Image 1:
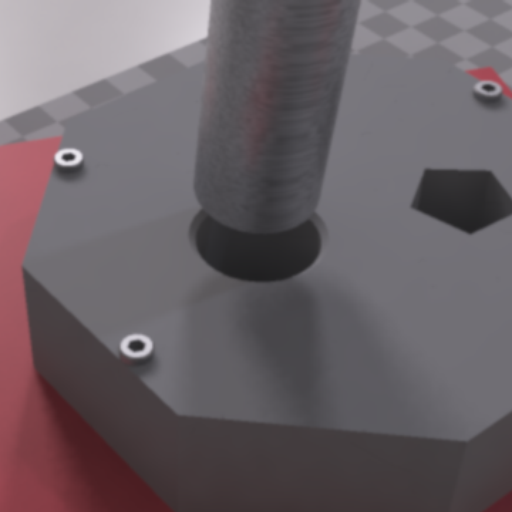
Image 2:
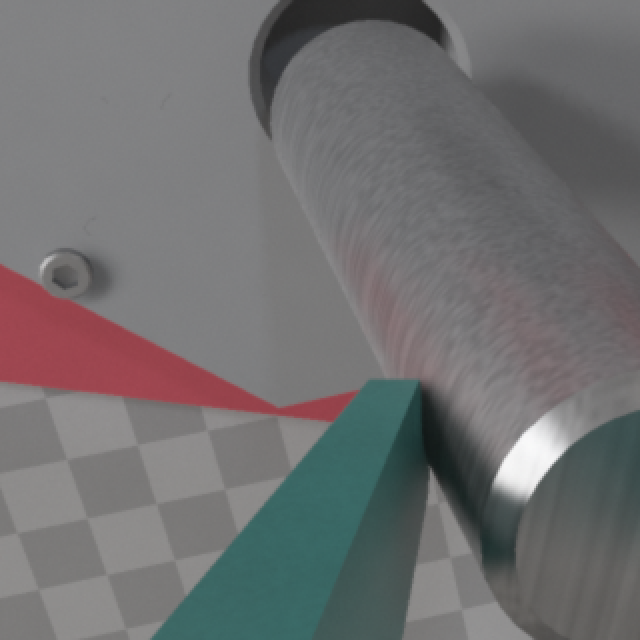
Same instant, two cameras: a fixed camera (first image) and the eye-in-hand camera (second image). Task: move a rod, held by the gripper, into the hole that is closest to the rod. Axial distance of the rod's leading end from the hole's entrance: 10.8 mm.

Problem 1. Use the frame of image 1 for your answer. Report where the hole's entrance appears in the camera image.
[258, 235]

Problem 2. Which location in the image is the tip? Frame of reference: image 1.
[255, 194]

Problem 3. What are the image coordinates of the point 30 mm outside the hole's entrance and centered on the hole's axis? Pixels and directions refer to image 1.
[266, 108]

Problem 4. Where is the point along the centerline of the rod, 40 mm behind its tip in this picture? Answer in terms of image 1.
[281, 24]

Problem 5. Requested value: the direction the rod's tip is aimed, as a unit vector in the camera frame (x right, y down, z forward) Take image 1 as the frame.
[-0.05, 0.62, 0.78]

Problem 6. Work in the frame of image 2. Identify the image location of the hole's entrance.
[362, 81]

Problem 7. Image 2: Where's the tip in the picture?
[369, 116]

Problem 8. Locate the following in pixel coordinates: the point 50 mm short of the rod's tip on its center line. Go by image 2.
[470, 266]

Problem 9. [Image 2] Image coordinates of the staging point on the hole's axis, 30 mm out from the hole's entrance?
[379, 155]

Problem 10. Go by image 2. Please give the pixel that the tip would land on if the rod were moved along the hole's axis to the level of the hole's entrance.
[363, 91]

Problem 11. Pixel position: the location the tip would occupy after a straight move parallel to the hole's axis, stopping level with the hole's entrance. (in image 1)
[253, 237]

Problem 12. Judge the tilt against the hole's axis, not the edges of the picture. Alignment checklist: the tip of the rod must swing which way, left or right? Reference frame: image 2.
right

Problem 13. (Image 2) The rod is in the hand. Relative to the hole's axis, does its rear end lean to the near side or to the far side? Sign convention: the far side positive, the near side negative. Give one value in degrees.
+1

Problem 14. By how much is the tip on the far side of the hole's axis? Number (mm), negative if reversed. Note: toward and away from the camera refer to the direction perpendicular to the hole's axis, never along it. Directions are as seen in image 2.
+1.3

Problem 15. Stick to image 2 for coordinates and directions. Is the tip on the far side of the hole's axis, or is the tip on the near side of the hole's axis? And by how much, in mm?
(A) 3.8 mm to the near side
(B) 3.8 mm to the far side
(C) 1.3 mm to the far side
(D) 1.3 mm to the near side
C

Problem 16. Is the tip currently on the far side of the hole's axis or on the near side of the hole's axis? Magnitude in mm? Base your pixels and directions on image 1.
Near side, 0.8 mm

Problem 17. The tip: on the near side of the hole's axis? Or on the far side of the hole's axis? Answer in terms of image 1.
Near side

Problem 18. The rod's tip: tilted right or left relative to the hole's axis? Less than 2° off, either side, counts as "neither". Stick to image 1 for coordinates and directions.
Left

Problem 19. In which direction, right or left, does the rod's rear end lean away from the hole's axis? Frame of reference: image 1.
Right
